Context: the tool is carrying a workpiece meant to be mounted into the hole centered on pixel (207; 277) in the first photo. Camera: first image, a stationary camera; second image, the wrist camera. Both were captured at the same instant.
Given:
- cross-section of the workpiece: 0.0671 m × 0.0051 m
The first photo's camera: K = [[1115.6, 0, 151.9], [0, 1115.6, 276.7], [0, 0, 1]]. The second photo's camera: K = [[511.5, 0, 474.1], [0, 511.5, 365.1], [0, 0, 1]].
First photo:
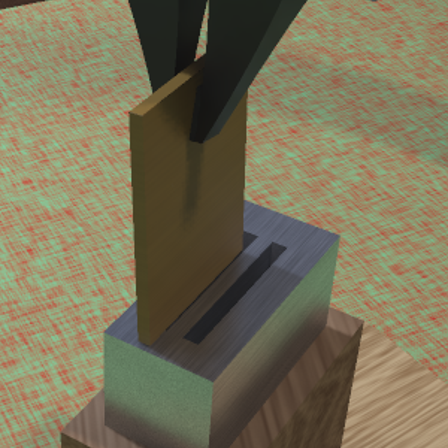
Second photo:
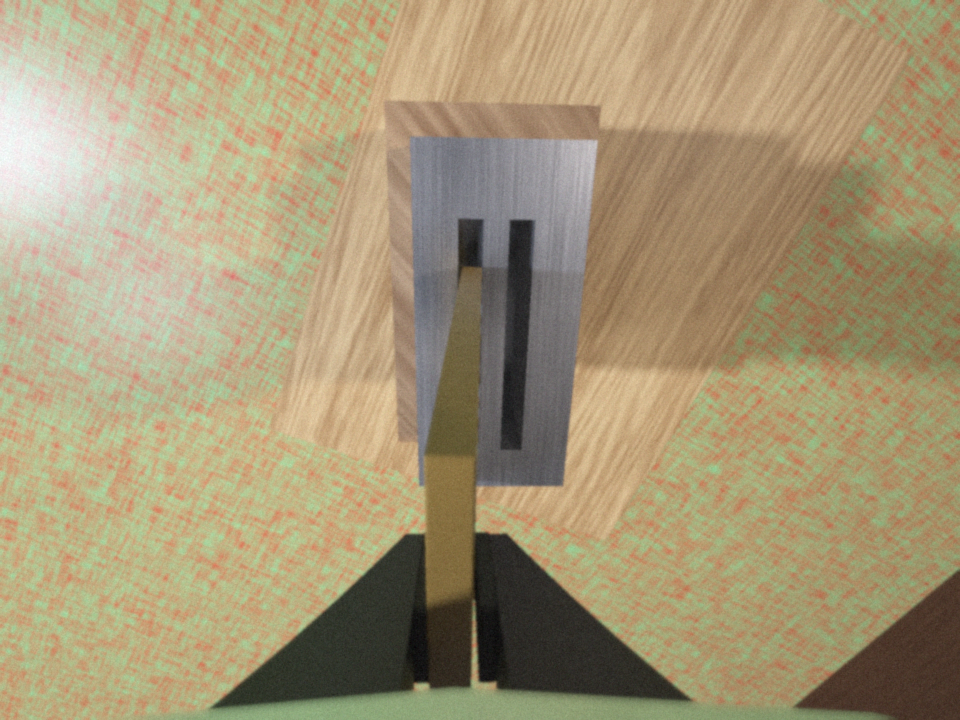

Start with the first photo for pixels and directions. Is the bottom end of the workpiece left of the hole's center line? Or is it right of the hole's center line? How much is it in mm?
5.1 mm left
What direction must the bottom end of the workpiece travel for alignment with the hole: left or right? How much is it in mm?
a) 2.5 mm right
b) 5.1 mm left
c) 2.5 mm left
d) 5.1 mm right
d
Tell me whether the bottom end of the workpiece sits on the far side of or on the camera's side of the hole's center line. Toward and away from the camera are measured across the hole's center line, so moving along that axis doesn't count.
camera's side
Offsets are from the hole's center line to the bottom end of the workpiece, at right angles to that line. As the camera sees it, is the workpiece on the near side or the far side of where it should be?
the near side
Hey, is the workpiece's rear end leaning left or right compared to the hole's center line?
left
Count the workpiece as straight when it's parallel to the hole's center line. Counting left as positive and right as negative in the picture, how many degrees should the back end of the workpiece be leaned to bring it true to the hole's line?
-2°
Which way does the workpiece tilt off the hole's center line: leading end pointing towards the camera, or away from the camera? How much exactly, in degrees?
1° towards
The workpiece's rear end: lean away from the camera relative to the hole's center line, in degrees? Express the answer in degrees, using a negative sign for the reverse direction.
1
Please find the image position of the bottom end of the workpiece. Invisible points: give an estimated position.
(192, 293)
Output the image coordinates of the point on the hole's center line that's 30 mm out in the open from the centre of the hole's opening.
(211, 214)
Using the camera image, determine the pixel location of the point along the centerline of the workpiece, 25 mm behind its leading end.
(192, 239)
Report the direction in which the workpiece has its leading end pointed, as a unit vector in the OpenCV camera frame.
[0.02, 0.79, 0.61]
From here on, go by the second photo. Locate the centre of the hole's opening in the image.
(469, 344)
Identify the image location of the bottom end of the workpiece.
(470, 382)
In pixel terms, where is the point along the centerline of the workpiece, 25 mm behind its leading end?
(467, 423)
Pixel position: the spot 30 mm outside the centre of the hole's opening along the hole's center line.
(471, 388)
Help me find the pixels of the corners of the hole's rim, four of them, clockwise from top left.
(458, 218), (484, 218), (478, 449), (456, 449)
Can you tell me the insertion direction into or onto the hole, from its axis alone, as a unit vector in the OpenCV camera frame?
[-0.03, -0.37, 0.93]
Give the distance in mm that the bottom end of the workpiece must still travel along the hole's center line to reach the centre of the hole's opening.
0.4 mm
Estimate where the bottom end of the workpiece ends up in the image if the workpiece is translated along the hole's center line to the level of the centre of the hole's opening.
(470, 381)
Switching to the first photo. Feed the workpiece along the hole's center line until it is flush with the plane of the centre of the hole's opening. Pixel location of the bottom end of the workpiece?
(192, 294)
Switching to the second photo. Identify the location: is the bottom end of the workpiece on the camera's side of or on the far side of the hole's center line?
far side
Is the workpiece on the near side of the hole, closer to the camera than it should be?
No
